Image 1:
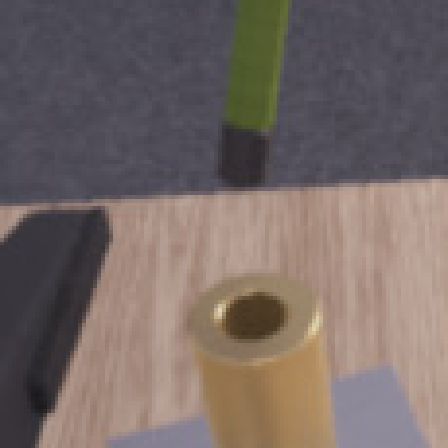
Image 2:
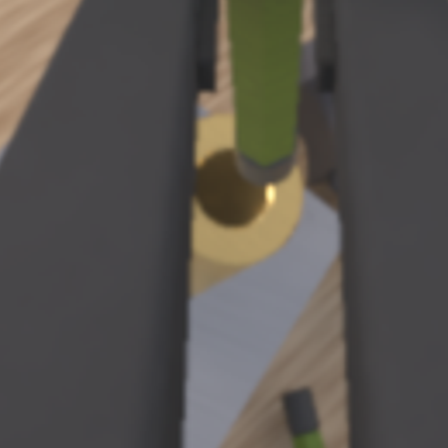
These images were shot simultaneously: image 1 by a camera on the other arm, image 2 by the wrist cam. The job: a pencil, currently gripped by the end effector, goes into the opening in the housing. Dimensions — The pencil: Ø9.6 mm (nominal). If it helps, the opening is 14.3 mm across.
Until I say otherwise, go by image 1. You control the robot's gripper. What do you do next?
Swing the pencil's rear end 15° to the left and 13° nearer to the camera, pivoting on its leading end. Move the pencil 1.9 mm to the left and 5.4 mm nearer to the camera. Then guide it straight in.
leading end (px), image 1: (240, 181)
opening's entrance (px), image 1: (253, 315)
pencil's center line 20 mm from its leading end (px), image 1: (253, 84)
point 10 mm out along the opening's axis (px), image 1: (247, 279)
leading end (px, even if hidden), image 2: (266, 157)
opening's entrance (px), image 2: (232, 187)
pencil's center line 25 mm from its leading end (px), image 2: (266, 109)
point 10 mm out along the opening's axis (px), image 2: (251, 173)
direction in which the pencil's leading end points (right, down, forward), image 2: [0.00, 0.43, 0.90]
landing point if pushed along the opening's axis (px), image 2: (206, 201)
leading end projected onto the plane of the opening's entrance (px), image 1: (259, 295)
